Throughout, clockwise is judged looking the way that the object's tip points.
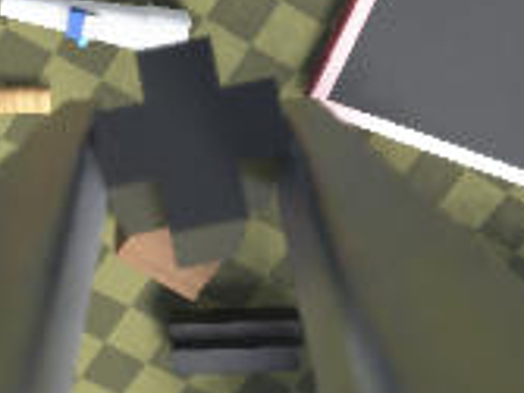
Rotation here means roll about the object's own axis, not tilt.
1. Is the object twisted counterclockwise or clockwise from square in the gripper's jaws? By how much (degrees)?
11° counterclockwise
